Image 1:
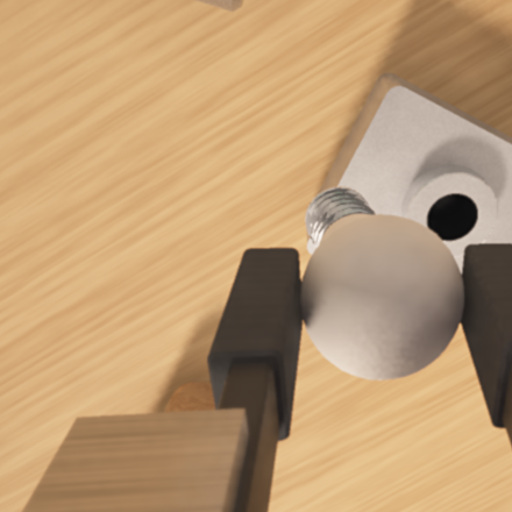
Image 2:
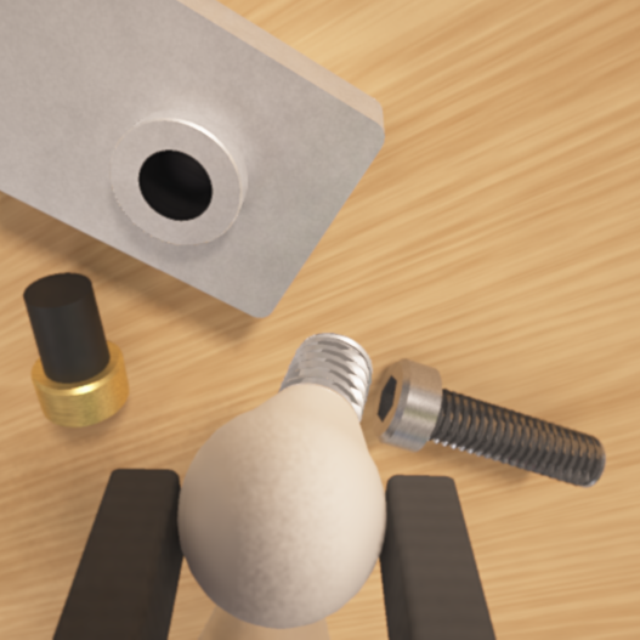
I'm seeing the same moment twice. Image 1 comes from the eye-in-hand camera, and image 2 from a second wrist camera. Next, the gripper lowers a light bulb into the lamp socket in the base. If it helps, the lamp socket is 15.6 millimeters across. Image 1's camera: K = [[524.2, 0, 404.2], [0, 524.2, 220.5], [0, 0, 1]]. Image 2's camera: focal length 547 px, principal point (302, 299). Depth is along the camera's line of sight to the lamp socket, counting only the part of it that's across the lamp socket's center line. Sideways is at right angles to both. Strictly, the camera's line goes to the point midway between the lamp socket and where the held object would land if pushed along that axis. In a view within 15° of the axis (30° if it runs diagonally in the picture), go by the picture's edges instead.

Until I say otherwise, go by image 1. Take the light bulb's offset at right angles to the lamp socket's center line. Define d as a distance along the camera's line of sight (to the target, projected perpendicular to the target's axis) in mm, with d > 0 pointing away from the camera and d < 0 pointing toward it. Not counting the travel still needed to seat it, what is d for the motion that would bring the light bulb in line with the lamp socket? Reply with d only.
29.5
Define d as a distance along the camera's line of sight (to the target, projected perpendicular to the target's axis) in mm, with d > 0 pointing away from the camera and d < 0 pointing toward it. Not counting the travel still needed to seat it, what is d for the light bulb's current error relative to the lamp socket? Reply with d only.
-29.5
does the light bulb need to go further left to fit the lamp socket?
no
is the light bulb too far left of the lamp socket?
yes
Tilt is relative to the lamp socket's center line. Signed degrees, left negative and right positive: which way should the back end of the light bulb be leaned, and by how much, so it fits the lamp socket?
-9°
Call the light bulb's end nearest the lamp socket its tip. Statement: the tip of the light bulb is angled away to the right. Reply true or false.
false
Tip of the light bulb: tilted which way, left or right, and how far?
9° to the left
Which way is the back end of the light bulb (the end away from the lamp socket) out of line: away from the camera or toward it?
Away from the camera
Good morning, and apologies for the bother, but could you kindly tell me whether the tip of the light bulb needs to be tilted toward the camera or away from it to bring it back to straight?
Away
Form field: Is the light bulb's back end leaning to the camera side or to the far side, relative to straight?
The back end leans 4° to the far side.
